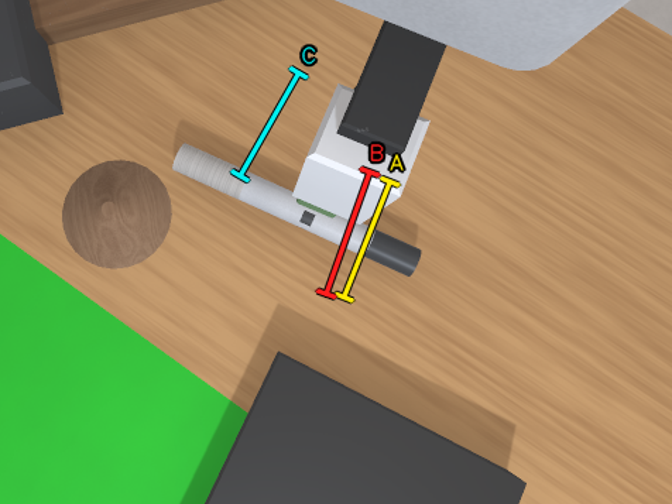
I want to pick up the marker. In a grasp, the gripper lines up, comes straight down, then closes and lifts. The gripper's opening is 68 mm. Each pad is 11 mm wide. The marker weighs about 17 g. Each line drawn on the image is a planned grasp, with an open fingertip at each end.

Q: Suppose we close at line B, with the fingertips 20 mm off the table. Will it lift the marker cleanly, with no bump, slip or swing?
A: No
